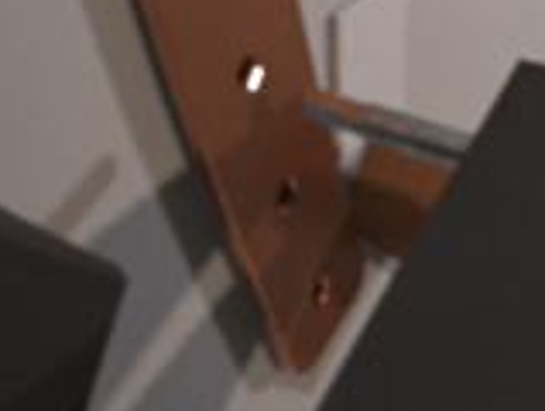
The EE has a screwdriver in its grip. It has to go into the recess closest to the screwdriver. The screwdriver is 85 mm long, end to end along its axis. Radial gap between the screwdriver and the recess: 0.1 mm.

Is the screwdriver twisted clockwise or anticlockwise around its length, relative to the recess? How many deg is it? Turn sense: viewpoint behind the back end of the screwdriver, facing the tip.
Can't tell exactly from this view: probably between 23 deg clockwise and 21 deg anticlockwise. I'd look again from closer, or from another side.

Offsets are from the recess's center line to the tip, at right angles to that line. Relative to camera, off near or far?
Near

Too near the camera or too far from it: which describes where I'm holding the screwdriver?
Too near the camera.
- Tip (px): (310, 101)
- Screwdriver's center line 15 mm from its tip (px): (395, 129)
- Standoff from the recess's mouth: 14.7 mm
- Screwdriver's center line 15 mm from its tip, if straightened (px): (395, 127)
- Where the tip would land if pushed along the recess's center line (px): (234, 78)
